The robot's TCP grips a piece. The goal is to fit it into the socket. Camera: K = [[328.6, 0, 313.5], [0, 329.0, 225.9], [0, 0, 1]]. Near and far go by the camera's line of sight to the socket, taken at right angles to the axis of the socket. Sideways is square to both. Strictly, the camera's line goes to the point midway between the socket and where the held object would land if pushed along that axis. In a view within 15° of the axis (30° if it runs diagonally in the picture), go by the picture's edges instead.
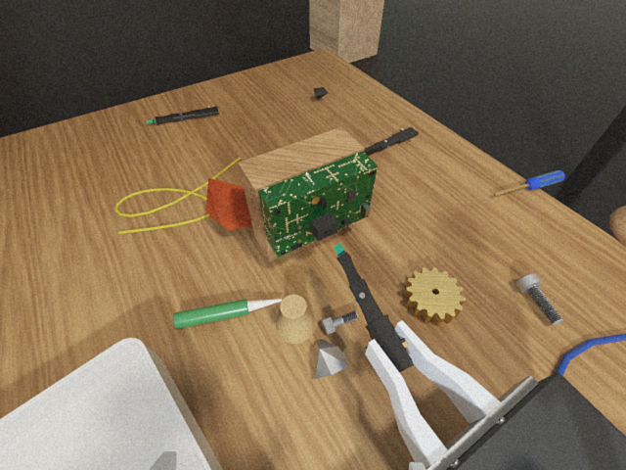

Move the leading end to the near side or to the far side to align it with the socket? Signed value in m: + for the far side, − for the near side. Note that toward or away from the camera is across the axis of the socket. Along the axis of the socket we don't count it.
0.006

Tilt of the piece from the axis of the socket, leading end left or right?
right

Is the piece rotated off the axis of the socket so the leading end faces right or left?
right

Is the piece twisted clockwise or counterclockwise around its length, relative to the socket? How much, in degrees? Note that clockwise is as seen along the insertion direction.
Unclear from this view: somewhere between 9° clockwise and 46° counterclockwise. I'd look again from closer, or from another side.
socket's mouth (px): (327, 231)
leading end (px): (337, 245)
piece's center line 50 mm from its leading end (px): (364, 297)
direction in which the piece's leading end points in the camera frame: [-0.35, -0.72, 0.59]
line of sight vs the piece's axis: 58°
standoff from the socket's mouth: 0.019 m
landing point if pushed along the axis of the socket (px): (325, 229)
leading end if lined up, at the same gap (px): (339, 247)
